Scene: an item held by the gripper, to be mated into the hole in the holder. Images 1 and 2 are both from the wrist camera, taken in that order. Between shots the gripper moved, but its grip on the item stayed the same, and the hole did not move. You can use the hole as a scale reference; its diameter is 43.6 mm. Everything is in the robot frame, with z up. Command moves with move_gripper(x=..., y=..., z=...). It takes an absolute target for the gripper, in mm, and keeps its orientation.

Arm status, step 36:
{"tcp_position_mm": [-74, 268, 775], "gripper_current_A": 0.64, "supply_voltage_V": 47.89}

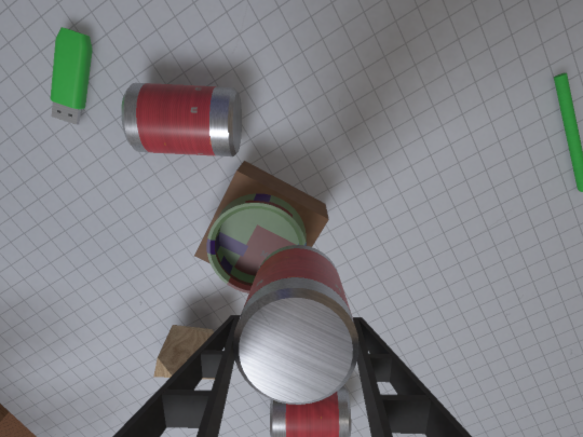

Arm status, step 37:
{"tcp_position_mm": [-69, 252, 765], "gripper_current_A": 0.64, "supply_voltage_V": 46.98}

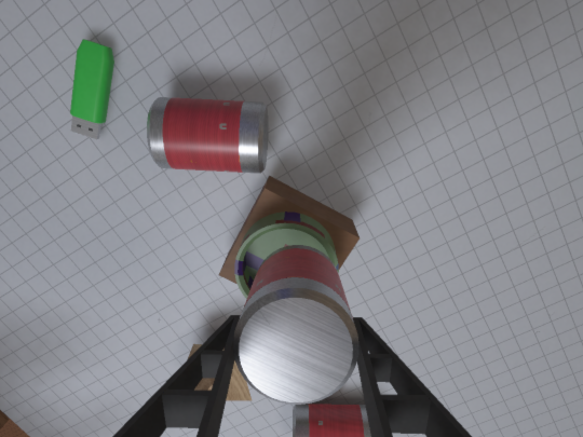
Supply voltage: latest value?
46.98 V

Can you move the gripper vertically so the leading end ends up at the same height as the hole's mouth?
move_gripper(x=-69, y=252, z=739)

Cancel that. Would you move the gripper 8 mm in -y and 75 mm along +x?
move_gripper(x=6, y=244, z=765)
